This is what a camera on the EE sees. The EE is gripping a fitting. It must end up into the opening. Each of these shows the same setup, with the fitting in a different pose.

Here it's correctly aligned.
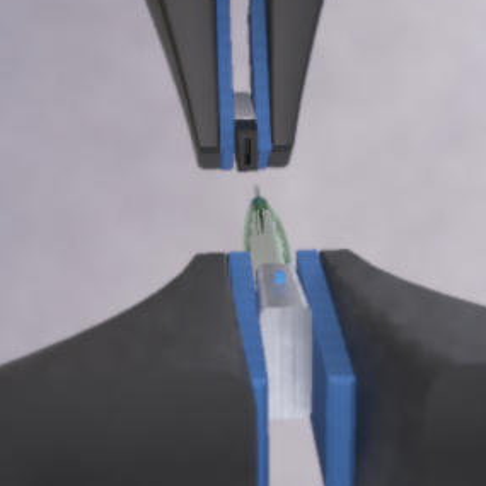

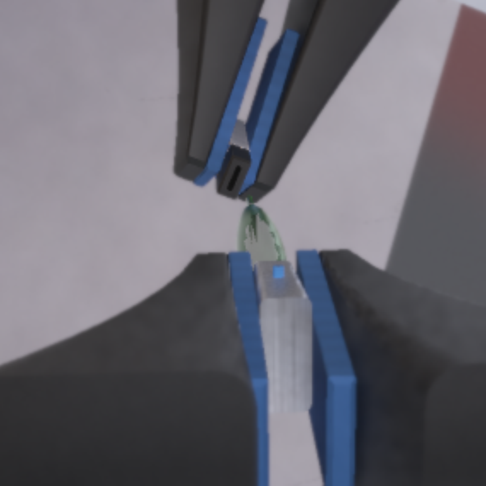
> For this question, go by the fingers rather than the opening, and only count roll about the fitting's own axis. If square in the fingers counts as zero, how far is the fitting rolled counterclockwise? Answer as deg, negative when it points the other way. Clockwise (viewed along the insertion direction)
0
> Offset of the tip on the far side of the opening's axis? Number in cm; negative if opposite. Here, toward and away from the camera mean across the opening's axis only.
-0.30
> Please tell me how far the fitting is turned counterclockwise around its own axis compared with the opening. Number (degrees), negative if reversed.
23
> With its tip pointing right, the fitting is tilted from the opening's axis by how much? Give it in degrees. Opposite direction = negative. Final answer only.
-2
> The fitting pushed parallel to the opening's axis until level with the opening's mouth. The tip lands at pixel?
(241, 158)
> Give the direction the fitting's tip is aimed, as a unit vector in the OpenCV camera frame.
[-0.05, -0.22, 0.97]
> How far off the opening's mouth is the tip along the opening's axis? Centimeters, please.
2.25 cm

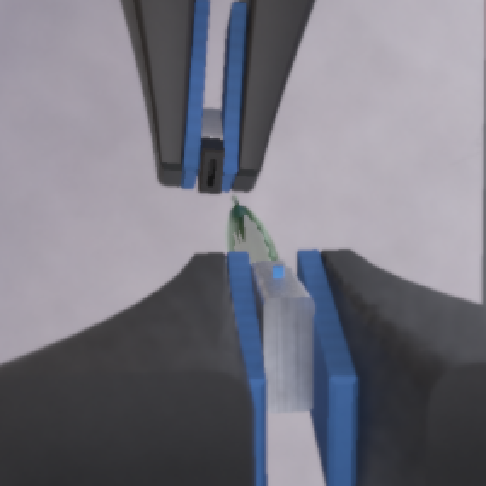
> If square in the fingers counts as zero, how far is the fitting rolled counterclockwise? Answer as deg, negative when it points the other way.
0
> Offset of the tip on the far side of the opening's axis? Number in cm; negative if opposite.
0.16
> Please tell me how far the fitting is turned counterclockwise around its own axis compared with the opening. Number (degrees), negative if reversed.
6
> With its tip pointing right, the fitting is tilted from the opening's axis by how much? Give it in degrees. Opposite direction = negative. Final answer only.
-4
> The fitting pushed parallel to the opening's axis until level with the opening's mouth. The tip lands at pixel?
(230, 181)
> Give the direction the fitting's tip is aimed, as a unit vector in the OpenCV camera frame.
[-0.10, -0.22, 0.97]
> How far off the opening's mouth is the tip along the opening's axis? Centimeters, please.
1.21 cm

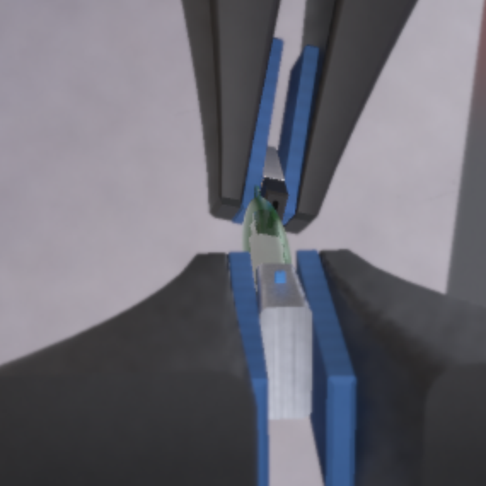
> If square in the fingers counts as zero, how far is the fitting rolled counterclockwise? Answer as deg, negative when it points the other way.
0
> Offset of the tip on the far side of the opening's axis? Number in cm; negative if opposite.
-0.69
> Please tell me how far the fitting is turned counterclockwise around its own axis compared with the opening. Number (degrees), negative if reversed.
14
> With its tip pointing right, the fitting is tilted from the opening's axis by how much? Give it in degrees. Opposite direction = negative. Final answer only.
0
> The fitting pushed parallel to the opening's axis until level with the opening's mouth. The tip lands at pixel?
(251, 173)
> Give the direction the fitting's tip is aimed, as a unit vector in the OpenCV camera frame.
[-0.03, -0.27, 0.96]
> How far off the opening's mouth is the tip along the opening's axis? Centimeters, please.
1.12 cm

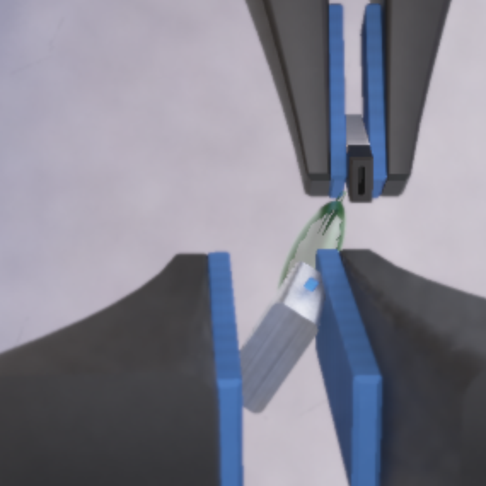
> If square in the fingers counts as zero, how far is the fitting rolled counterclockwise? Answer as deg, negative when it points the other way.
-31
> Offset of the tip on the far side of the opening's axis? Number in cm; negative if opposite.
-0.09
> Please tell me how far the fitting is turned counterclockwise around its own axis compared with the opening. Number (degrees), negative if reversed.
-31
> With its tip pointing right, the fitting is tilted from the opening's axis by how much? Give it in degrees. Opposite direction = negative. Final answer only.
11
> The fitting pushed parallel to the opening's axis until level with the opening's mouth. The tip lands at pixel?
(333, 180)
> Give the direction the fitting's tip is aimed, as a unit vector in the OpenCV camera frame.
[0.25, -0.25, 0.94]
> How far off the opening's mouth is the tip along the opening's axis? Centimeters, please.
0.94 cm

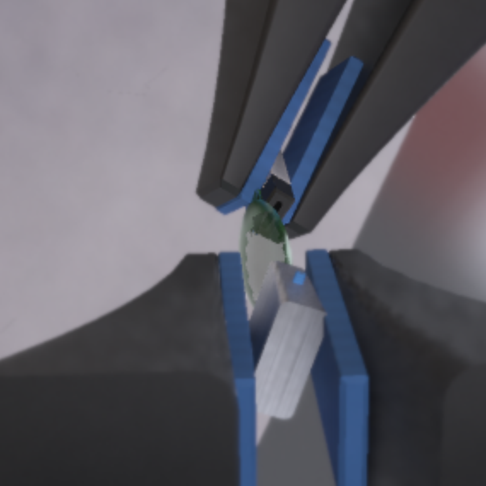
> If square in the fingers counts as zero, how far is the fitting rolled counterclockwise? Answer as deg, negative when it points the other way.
-19
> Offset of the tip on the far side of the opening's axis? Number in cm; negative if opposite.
-0.23
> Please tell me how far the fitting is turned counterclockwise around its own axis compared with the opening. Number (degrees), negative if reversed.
14
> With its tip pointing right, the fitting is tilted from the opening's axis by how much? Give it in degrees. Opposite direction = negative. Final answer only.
-1
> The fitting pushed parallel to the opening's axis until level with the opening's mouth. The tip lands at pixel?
(253, 201)
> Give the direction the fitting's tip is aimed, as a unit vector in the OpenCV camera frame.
[-0.04, -0.25, 0.97]
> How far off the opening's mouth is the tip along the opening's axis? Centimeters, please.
0.02 cm

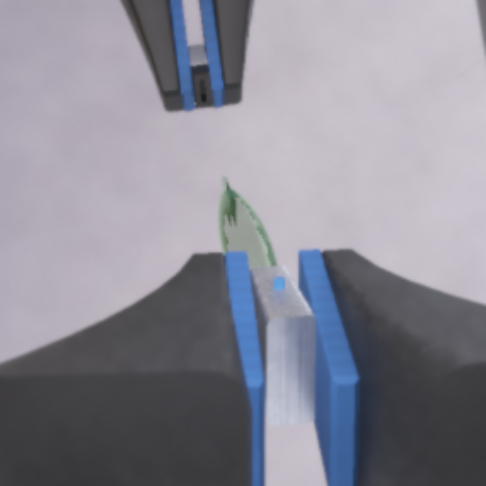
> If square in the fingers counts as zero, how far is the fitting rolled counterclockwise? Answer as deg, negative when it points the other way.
0
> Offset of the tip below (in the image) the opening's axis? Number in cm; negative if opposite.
-0.13
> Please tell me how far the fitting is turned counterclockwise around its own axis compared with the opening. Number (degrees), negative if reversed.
-5
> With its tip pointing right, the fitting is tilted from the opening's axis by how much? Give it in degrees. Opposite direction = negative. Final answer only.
-4
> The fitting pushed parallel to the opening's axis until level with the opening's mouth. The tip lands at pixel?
(204, 84)
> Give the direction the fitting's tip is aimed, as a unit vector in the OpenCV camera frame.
[-0.13, -0.31, 0.94]
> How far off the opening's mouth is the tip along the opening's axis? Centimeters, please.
5.69 cm

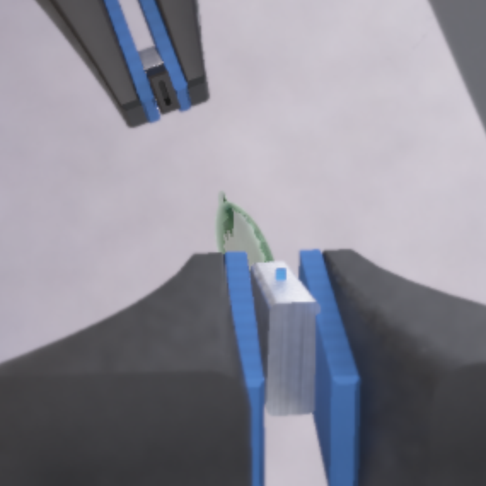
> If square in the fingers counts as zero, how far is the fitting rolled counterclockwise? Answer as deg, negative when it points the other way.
-2
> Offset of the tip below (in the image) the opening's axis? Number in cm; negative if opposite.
0.84
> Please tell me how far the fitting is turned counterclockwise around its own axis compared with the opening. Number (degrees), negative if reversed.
-20
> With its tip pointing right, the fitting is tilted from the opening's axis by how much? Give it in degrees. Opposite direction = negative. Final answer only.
0
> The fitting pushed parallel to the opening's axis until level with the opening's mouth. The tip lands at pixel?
(189, 142)
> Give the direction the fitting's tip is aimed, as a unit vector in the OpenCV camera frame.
[-0.15, -0.24, 0.96]
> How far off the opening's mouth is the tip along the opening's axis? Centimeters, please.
Unclear when looking along the axis: about 2.00 to 3.90 cm. A look from the side would settle it.
